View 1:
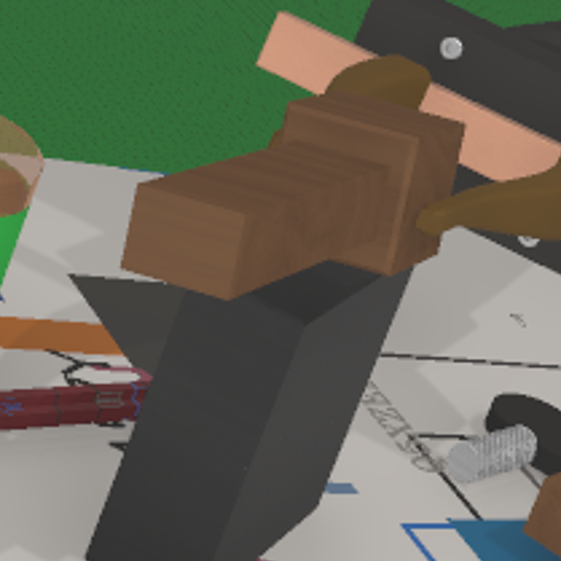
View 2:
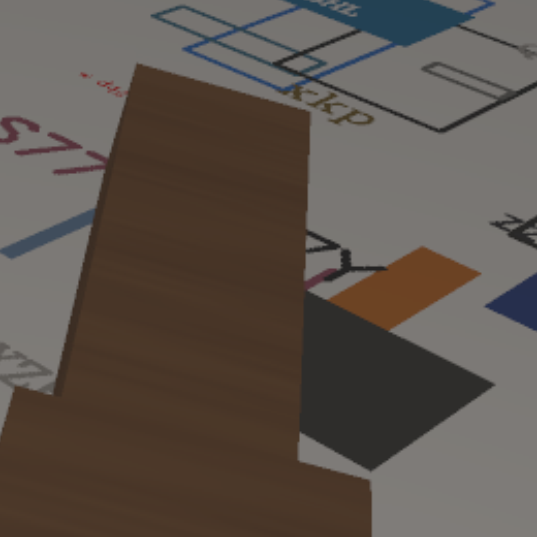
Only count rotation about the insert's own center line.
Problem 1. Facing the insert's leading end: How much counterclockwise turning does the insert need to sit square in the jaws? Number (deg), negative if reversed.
-11
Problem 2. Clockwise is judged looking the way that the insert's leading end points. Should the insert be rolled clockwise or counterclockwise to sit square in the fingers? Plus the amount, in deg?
Counterclockwise, 11°
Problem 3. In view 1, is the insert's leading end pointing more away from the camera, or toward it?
Toward
